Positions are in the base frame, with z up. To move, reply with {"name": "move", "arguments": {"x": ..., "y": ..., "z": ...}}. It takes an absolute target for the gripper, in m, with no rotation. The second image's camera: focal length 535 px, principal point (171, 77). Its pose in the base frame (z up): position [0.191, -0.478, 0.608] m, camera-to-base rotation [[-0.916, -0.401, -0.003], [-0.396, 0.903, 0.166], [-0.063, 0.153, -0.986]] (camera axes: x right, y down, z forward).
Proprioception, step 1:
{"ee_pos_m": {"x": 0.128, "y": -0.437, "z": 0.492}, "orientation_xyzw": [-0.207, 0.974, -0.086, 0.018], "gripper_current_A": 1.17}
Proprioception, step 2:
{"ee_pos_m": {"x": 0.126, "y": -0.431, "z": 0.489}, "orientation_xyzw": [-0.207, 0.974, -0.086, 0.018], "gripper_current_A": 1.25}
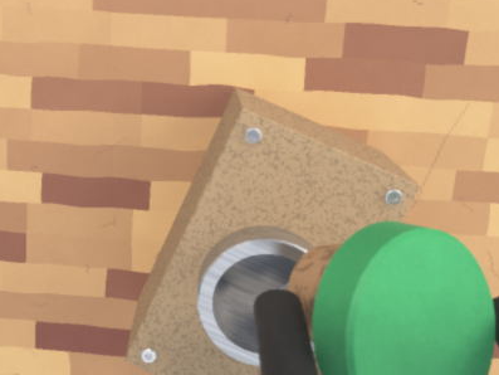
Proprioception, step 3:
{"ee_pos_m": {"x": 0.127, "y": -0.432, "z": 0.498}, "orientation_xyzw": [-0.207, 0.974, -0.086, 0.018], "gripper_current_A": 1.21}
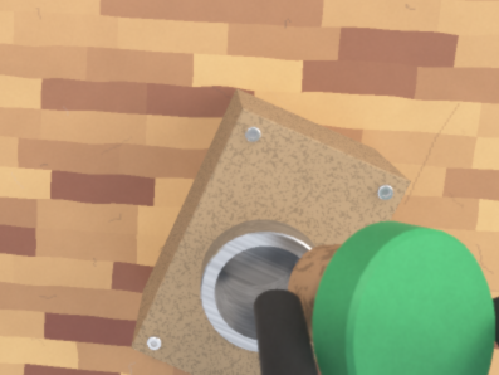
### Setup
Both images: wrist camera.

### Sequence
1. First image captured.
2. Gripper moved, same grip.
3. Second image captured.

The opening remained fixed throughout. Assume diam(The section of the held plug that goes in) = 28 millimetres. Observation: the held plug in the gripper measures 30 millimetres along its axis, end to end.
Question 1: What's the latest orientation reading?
[-0.207, 0.974, -0.086, 0.018]
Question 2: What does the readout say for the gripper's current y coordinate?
-0.432 m
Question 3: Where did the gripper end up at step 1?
{"x": 0.128, "y": -0.437, "z": 0.492}
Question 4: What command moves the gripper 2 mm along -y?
{"name": "move", "arguments": {"x": 0.127, "y": -0.434, "z": 0.498}}
